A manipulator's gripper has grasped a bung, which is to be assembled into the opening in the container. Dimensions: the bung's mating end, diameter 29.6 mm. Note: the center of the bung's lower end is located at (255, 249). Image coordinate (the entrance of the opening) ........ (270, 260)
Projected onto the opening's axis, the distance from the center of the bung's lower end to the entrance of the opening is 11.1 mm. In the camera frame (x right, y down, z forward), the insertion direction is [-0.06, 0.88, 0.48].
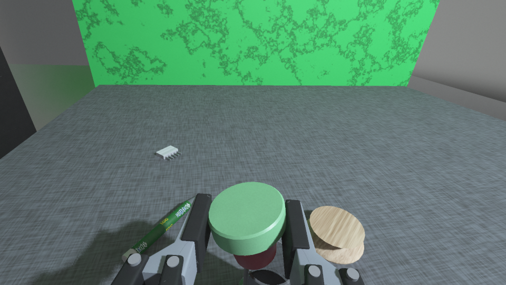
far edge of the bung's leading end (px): (258, 232)
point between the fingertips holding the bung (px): (247, 212)
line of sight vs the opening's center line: 35°
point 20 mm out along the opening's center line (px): (274, 238)
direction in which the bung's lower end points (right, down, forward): [0.15, 0.87, 0.46]
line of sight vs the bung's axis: 38°
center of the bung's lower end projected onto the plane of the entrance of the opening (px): (254, 261)
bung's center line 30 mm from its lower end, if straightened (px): (259, 213)
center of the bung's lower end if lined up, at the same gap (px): (272, 248)

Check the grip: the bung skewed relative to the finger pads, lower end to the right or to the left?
right

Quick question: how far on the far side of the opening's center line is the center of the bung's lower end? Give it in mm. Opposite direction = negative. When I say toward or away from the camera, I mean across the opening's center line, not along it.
-2.6

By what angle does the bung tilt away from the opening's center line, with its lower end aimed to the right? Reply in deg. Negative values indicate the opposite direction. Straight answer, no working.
12

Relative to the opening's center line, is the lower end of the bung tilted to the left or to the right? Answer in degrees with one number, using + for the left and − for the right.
-12
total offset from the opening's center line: 10.6 mm
